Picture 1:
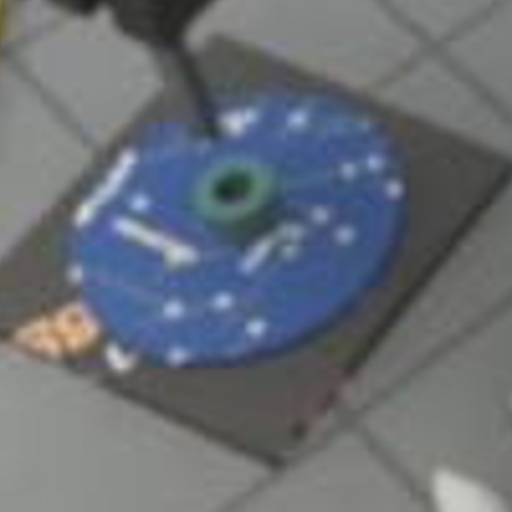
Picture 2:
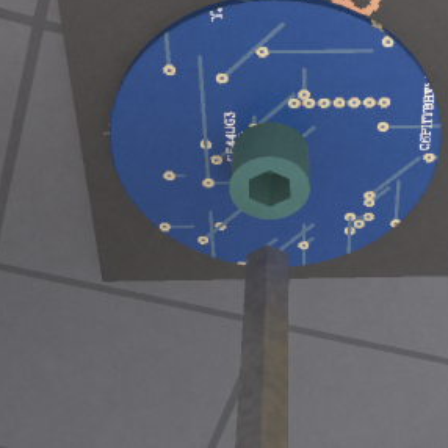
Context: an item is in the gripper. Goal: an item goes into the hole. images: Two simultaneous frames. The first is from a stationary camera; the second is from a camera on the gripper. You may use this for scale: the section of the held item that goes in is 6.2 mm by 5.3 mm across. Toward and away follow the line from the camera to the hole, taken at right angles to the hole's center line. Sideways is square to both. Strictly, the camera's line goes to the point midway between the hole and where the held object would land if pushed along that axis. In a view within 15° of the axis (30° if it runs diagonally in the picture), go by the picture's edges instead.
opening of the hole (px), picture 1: (233, 187)
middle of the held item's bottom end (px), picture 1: (205, 132)
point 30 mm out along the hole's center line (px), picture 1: (182, 68)
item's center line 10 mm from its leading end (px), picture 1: (188, 92)
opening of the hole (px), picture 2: (269, 188)
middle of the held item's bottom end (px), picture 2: (267, 260)
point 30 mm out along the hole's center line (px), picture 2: (264, 359)
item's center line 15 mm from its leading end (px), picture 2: (264, 354)
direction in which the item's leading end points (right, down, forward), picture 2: [-0.03, -0.49, 0.87]
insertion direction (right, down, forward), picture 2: [-0.03, -0.49, 0.87]
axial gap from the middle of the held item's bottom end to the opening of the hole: 15 mm
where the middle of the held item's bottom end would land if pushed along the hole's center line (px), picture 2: (270, 185)
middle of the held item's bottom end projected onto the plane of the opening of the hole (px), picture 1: (230, 190)
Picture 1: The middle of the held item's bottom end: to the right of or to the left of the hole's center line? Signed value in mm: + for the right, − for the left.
-1
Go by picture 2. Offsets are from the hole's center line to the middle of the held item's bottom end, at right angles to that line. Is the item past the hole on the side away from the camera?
No
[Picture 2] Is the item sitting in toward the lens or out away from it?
in
